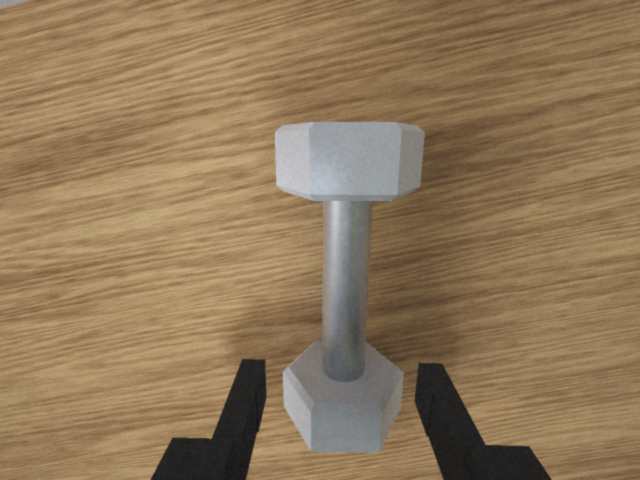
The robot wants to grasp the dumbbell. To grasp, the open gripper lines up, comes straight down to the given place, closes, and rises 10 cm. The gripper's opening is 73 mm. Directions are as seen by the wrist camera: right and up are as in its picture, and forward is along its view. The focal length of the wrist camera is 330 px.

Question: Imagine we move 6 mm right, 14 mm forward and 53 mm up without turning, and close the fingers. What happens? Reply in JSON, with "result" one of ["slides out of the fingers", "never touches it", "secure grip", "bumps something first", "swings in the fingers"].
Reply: {"result": "secure grip"}

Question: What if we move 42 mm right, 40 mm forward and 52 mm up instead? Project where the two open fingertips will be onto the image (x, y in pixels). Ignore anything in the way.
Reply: [346, 265] and [466, 267]

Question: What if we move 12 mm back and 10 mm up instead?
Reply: [261, 368] and [424, 371]
